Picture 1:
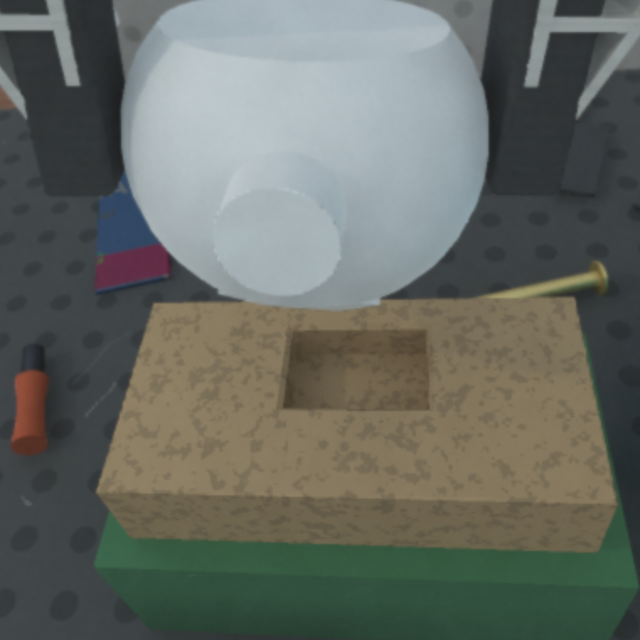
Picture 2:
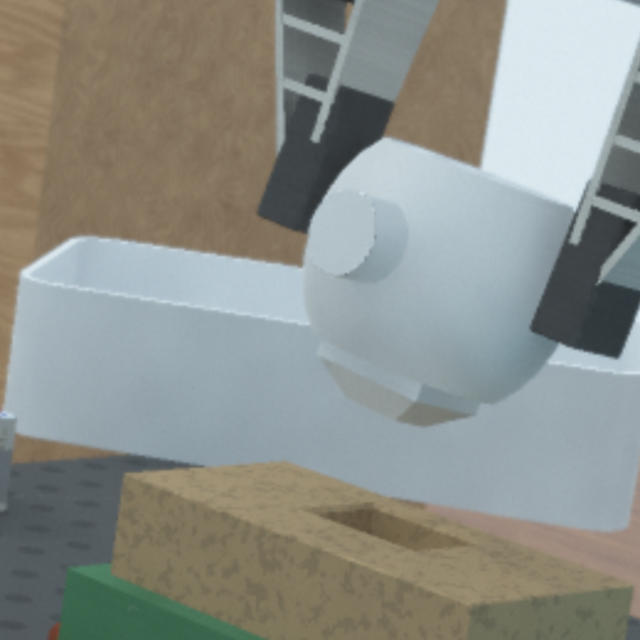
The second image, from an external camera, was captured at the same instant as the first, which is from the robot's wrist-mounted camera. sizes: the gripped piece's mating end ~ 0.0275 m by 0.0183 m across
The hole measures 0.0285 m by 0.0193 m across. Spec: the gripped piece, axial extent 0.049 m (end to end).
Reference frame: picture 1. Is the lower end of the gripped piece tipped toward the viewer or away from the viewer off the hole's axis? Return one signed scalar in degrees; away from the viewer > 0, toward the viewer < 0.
-10

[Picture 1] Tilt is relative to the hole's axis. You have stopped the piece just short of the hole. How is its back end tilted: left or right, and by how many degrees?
Right, 8°

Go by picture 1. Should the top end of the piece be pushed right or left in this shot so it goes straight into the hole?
Left.

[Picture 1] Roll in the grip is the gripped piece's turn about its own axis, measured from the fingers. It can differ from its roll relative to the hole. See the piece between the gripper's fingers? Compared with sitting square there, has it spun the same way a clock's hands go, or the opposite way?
It has spun the same way as a clock's hands, by 7°.

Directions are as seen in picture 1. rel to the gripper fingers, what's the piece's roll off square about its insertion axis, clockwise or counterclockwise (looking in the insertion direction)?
clockwise

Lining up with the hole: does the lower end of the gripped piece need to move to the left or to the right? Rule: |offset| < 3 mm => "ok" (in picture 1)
right

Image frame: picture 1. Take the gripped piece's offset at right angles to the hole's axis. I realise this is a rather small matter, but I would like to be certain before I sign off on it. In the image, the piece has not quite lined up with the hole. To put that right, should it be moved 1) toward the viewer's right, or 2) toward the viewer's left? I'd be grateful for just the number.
1

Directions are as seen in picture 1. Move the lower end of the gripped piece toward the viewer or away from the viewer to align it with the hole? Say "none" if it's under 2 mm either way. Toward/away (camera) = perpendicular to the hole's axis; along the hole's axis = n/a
toward

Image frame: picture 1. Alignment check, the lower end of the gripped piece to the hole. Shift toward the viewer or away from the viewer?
toward
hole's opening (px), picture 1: [356, 364]
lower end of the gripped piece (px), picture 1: [304, 293]
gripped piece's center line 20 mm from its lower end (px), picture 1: [304, 199]
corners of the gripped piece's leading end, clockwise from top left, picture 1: [271, 276], [342, 280], [339, 310], [264, 305]
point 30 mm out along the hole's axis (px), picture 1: [343, 263]
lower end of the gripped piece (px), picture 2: [384, 412]
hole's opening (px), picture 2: [393, 525]
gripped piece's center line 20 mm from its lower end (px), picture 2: [422, 315]
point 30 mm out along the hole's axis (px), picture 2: [417, 375]
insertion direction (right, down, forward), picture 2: [-0.12, 0.96, 0.25]
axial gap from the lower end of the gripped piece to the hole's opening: 21 mm
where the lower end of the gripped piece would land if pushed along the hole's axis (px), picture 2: [368, 514]
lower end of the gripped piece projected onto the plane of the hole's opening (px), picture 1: [317, 358]

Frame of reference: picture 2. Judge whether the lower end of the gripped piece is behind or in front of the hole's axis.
behind

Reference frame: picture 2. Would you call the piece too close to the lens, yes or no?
No
